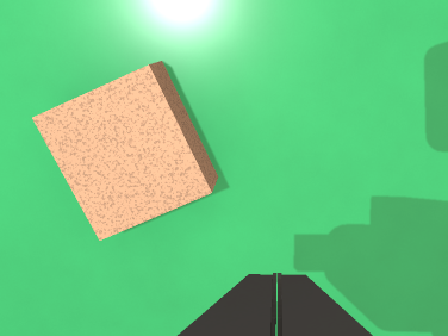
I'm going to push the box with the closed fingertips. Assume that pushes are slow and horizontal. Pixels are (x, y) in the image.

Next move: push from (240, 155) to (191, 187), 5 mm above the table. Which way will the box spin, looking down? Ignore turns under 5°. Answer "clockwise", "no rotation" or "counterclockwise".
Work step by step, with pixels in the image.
In the image, it goes mostly left.
The center of mass is at (131, 149). Projected to the push's height, it's at (135, 145).
The push's line passes below the center of mass.
Pushing left, below the center of mass, turns it clockwise.
Answer: clockwise
